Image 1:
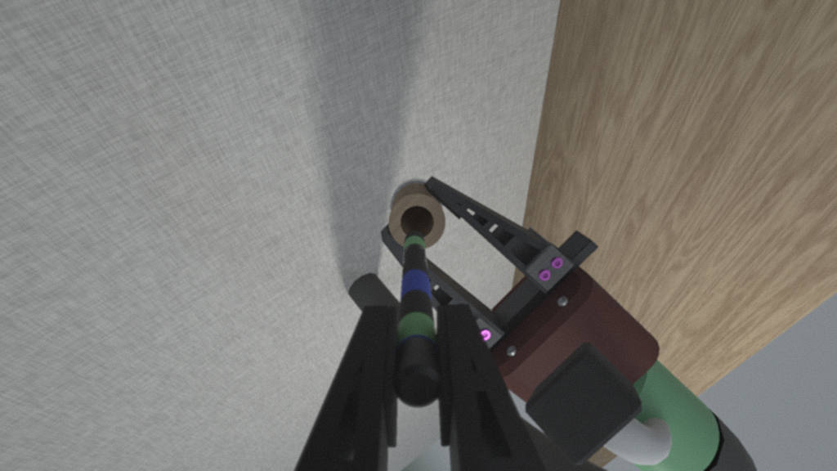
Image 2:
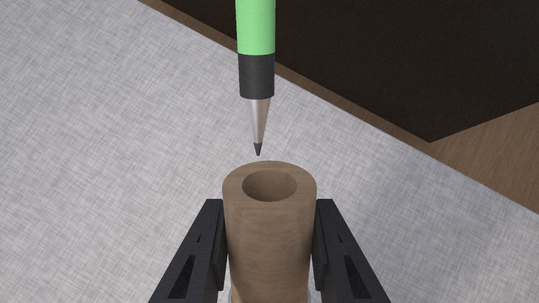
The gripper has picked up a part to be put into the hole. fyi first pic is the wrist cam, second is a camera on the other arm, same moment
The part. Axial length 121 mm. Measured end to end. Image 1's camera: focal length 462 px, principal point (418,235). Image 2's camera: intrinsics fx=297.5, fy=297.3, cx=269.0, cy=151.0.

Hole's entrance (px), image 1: (417,222)
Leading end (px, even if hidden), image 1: (414,232)
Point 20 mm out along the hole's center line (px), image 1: (417,231)
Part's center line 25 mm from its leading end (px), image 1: (414,246)
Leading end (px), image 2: (258,155)
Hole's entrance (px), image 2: (269,184)
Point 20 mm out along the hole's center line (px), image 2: (269,112)
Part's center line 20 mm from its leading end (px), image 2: (256,72)
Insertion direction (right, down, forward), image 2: [0.00, 0.88, 0.48]
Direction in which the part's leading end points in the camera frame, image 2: [0.00, 0.87, 0.49]
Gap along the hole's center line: 9 mm
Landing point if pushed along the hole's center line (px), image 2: (258,186)
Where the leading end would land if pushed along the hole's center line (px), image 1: (414,228)
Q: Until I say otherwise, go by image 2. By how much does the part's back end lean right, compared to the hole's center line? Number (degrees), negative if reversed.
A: 0
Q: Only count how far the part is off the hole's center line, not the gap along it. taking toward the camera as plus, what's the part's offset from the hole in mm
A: +1 mm
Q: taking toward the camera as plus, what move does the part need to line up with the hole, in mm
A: -1 mm
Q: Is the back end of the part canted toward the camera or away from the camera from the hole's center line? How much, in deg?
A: 0 deg
